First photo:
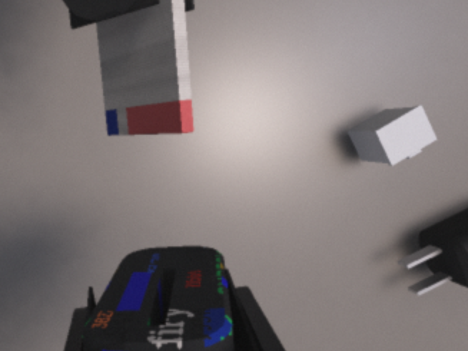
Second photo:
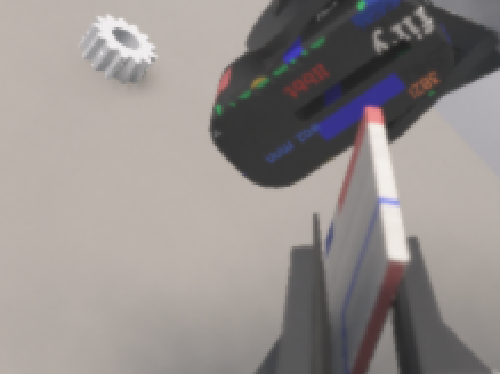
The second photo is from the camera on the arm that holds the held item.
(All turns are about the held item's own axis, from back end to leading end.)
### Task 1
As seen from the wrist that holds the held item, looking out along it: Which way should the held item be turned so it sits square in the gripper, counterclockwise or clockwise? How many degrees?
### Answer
counterclockwise, 18.7°
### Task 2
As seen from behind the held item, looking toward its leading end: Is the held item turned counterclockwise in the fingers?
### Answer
no
